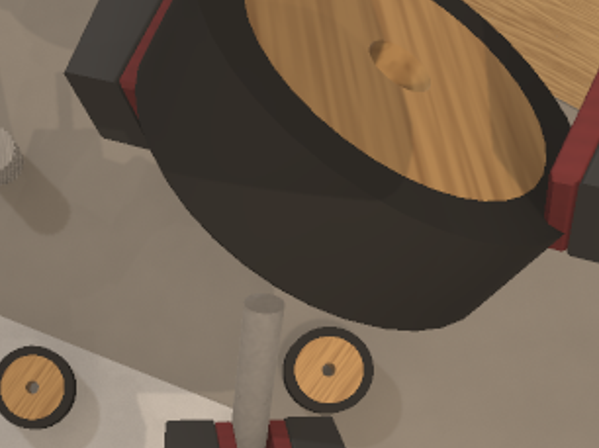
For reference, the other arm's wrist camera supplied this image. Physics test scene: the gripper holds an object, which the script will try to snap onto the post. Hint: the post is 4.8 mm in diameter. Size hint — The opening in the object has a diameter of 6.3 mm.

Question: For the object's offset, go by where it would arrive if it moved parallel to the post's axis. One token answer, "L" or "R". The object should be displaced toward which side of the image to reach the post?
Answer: L
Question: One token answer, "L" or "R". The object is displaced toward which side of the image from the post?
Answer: R
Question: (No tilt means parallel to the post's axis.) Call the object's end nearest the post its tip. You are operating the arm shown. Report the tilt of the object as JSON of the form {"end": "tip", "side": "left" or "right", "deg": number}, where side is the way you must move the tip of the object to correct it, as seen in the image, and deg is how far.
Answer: {"end": "tip", "side": "right", "deg": 26.7}
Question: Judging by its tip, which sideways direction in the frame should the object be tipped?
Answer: Right
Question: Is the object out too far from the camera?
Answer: No
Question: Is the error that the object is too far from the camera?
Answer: No
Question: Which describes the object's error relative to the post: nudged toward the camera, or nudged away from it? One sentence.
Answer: It's nudged toward the camera.
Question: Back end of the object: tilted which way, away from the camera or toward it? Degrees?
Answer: Toward the camera, 13.1°
